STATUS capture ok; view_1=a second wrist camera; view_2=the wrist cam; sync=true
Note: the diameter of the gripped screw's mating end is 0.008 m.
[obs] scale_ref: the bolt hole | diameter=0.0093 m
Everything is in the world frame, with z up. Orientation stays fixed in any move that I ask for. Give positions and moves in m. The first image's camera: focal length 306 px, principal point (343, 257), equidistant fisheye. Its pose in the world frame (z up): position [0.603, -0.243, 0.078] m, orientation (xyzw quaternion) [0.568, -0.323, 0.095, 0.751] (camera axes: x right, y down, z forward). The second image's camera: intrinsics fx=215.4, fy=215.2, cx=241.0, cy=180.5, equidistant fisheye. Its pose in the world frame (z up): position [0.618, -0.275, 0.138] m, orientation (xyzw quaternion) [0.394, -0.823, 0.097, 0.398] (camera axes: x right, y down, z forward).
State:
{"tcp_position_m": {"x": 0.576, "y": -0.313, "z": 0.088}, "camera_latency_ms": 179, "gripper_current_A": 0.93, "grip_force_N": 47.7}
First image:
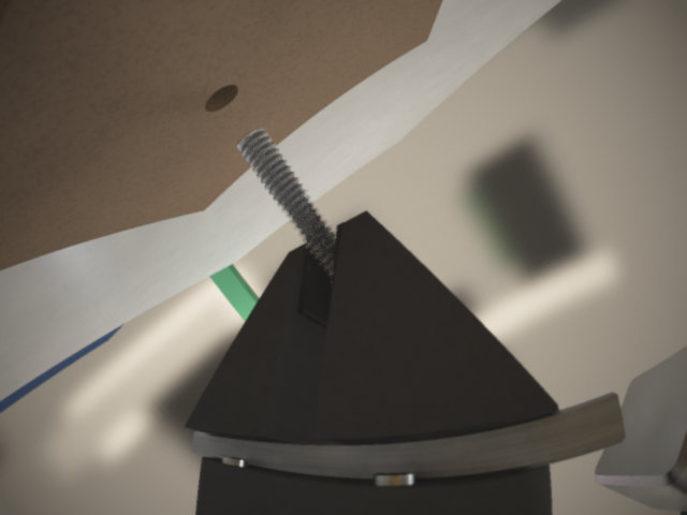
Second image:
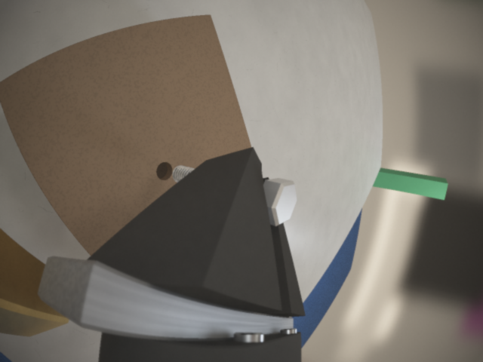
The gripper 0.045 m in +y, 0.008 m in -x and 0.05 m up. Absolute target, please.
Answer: {"x": 0.568, "y": -0.268, "z": 0.138}
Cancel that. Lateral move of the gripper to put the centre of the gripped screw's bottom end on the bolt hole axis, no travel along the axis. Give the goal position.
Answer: {"x": 0.577, "y": -0.312, "z": 0.088}
